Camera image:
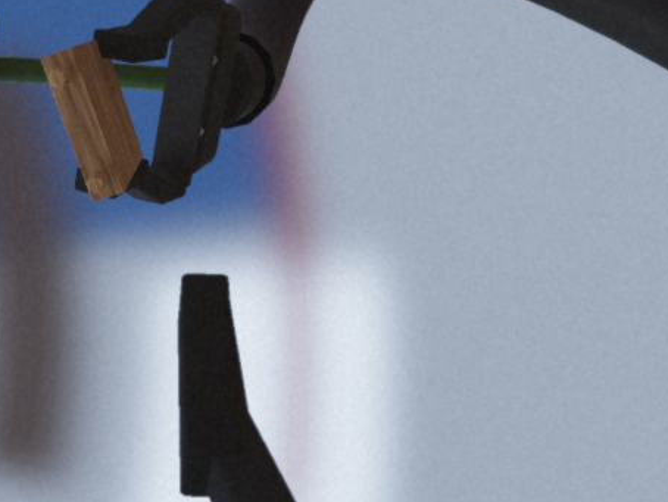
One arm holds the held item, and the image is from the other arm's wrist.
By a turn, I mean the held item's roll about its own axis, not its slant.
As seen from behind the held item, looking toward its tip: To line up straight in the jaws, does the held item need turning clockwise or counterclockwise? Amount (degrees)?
Counterclockwise, 28°

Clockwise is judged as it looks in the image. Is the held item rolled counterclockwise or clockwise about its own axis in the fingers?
Counterclockwise

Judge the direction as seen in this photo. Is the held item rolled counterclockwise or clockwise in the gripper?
Counterclockwise

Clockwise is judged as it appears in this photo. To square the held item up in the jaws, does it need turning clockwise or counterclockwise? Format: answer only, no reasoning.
Clockwise
